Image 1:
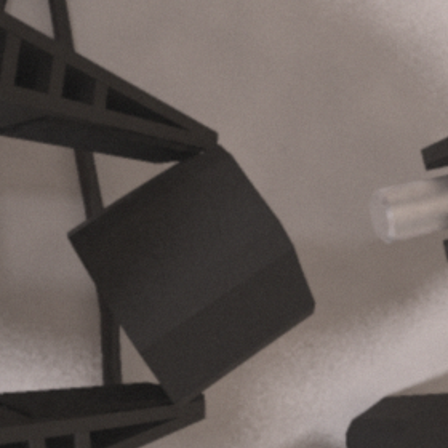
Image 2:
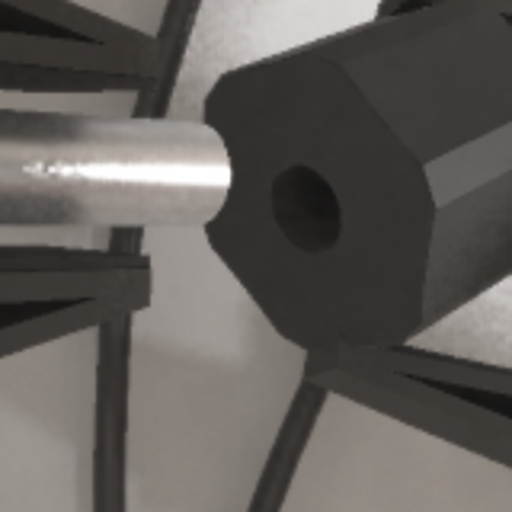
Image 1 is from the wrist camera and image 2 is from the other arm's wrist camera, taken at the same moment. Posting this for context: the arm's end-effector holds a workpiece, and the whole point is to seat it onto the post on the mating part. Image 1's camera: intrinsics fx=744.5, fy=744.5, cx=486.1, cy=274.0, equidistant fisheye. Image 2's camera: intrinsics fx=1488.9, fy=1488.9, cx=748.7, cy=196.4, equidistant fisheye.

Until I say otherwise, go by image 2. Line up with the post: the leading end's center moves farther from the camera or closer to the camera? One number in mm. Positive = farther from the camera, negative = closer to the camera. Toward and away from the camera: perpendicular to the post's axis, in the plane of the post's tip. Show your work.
Image 2: leading end at (305, 209), post at (200, 174)
Image 1: leading end at (257, 227), post at (378, 217)
Let g be the gap along the axis, d the offset away from image 2's camera, and s the offset downward in image 2
s ≈ 2.6 mm
In image 2 it looks 9.1 mm out along the axis: 0.73 g - 0.69 d + 0.01 s = 9.1
In image 1 it looks 16.5 mm out along the axis: 0.94 g + 0.35 d = 16.5
Solving: g = 16.1 mm, d = 3.9 mm
=> -3.9

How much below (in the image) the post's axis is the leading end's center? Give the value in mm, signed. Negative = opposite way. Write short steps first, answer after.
Leading end at (305, 209), post at (200, 174)
Gap along the axis ≈ 16.1 mm
Pushed straight on, it lands at (165, 208)
Its miss has a component of 34.4 px down in the image
Scale that way ≈ 13.38 px/mm
Offset = 34.4 / 13.38 = 2.6 mm
=> 2.6

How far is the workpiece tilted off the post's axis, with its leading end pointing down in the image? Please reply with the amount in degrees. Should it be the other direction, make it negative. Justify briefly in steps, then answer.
Leading end at (305, 209)
20 mm back along its center line: (443, 143)
If it were straight, that would be at (447, 210)
The difference has a component of 67.6 px up in the image
At about 10.57 px/mm, that's 67.6 / 10.57 = 6.4 mm
Its back end leans asin(6.4 / 20) = 19° that way, so its leading end points down in the image
=> 19
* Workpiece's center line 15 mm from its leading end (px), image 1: (164, 288)
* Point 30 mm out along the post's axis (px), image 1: (164, 270)
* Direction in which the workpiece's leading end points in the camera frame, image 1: [0.73, -0.54, 0.41]
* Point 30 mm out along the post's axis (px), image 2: (441, 182)
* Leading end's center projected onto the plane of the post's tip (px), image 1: (365, 202)

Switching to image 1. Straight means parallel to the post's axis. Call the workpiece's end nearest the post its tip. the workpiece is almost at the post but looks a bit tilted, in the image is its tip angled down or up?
its tip is angled up.
